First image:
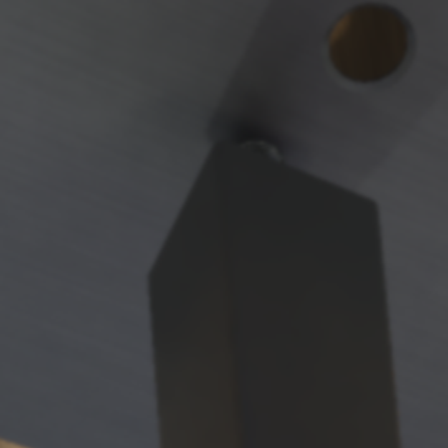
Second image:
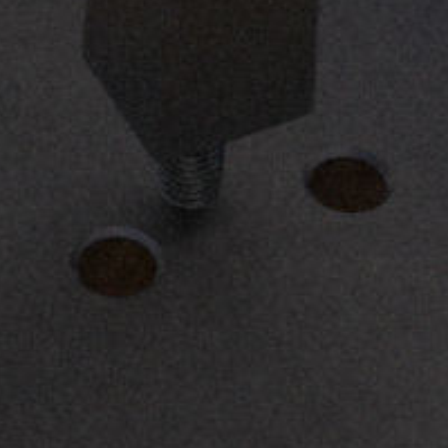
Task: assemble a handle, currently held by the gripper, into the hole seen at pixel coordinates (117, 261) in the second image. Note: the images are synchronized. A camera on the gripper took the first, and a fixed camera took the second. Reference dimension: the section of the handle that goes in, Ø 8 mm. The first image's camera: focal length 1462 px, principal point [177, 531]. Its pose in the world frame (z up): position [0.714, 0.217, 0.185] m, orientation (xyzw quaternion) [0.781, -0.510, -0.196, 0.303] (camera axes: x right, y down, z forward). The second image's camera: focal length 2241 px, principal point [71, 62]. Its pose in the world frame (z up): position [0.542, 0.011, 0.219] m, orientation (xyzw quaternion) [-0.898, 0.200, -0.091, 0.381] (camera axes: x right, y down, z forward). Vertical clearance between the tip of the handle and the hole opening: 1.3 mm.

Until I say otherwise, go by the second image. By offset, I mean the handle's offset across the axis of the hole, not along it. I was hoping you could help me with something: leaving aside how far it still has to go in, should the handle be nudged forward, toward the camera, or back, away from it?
forward
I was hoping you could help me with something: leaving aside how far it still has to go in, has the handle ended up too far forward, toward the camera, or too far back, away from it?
back
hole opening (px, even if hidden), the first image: [253, 259]
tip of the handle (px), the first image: [254, 168]
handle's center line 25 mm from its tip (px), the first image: [263, 277]
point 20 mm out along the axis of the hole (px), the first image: [259, 347]
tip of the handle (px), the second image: [189, 187]
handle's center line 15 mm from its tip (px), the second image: [195, 99]
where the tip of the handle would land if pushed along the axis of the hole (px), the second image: [188, 194]
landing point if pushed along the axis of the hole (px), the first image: [254, 163]
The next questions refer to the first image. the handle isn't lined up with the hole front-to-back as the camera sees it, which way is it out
forward, toward the camera
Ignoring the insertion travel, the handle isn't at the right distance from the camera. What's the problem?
It's too close to the camera.
